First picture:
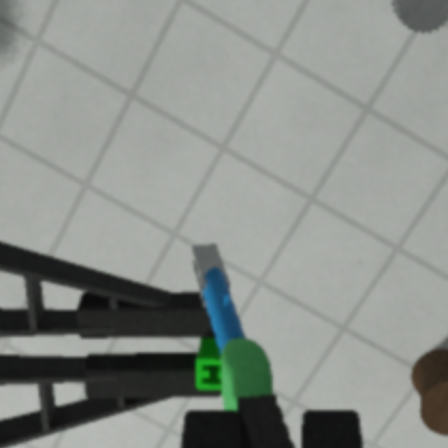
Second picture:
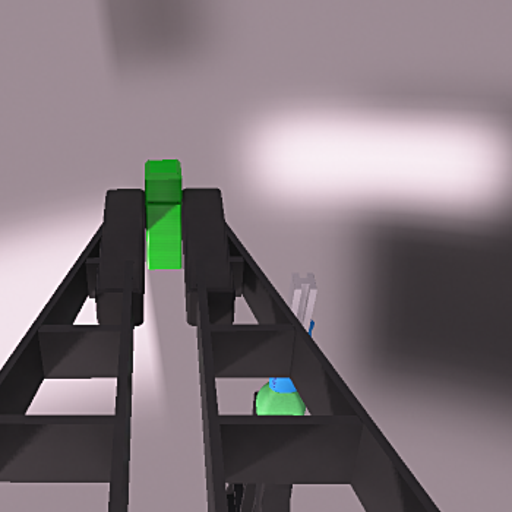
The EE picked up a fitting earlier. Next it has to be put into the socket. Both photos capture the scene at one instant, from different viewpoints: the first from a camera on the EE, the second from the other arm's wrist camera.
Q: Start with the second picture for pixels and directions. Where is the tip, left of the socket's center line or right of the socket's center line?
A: right
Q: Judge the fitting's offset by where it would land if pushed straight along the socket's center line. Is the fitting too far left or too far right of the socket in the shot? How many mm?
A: Right, 32 mm
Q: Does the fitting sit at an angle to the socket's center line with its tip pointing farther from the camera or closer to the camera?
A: closer
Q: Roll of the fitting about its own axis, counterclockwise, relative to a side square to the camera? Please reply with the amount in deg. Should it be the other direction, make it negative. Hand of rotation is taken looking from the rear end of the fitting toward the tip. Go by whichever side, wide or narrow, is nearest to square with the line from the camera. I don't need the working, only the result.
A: -16
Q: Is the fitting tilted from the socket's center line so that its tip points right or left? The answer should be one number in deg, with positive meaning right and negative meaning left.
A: 2
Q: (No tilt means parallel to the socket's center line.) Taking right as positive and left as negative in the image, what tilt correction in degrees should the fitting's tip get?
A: -2°
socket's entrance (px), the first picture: (213, 374)
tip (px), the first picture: (204, 255)
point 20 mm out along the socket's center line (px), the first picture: (207, 423)
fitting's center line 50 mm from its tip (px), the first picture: (244, 378)
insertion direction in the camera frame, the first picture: [0.06, -0.51, 0.86]
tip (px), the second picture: (304, 280)
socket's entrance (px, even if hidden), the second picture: (164, 258)
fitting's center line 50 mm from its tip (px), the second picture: (281, 399)
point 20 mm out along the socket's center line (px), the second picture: (165, 326)
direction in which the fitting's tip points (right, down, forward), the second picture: [-0.04, -0.75, -0.66]
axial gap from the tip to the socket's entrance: 6 mm
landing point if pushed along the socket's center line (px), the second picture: (306, 260)
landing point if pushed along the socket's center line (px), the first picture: (206, 243)
